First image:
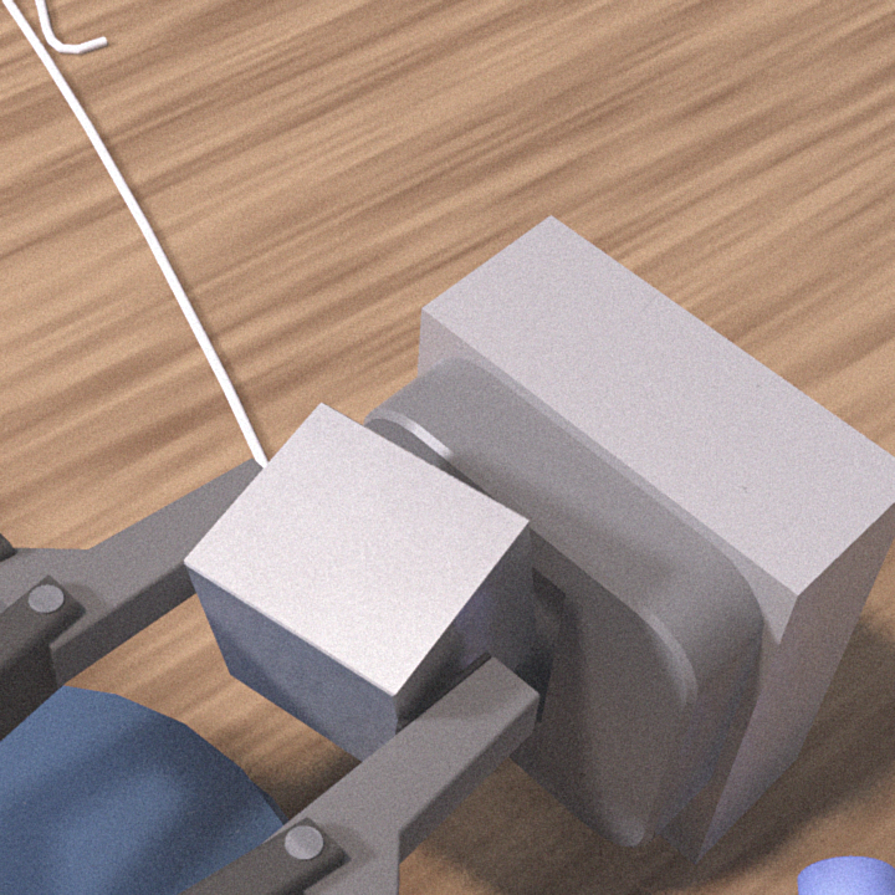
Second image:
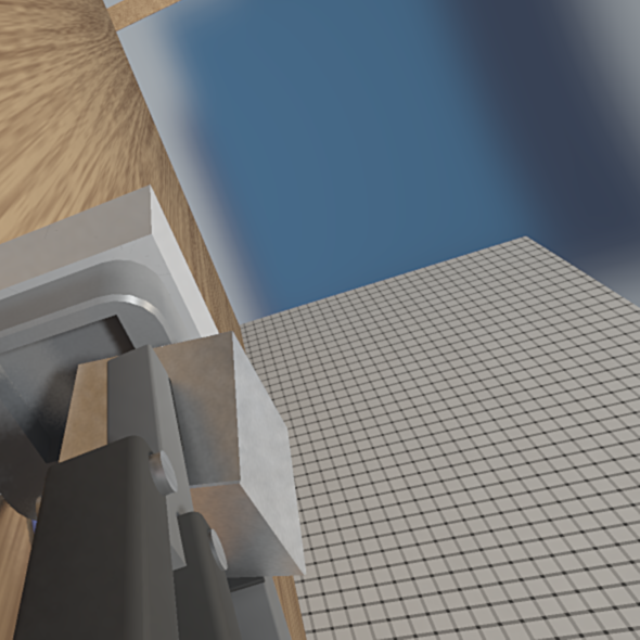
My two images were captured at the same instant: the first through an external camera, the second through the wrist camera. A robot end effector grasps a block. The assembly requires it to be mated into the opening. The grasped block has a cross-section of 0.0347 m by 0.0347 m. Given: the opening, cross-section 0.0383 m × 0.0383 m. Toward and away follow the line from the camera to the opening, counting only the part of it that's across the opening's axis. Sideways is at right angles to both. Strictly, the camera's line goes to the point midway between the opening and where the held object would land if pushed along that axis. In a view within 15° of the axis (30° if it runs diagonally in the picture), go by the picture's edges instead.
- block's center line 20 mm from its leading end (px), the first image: [349, 627]
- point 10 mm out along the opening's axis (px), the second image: [74, 427]
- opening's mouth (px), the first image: [462, 586]
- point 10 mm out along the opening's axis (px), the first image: [418, 624]
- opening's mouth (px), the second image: [78, 395]

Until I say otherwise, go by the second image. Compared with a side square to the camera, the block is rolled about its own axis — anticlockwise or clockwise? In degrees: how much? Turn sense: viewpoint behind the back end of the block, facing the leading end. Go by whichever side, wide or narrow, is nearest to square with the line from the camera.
23.9° anticlockwise

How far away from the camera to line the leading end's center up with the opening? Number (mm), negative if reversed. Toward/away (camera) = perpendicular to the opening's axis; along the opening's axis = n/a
11

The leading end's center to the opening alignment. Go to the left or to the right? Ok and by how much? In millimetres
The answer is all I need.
25 mm left

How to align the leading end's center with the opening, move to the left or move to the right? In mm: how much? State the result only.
25 mm left
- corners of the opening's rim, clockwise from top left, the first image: [380, 442], [566, 594], [540, 723], [375, 580]
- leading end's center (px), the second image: [184, 395]

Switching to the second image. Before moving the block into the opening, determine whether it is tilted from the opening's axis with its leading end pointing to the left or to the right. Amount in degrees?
4.2° right

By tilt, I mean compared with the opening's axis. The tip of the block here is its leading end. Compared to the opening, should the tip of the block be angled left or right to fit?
Left.
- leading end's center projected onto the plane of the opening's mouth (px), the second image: [181, 367]

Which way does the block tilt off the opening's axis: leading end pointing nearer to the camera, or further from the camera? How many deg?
11.6° nearer

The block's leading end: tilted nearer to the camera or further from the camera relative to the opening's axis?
nearer
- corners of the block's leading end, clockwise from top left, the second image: [78, 363], [232, 329], [287, 426], [146, 446]
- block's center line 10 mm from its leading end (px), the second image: [183, 436]
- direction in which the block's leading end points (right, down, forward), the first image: [0.58, -0.71, 0.40]
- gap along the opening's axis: 9 mm

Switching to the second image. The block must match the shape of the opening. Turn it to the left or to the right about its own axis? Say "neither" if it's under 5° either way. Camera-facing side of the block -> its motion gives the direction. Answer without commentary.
neither
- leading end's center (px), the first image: [433, 522]
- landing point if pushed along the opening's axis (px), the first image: [477, 487]
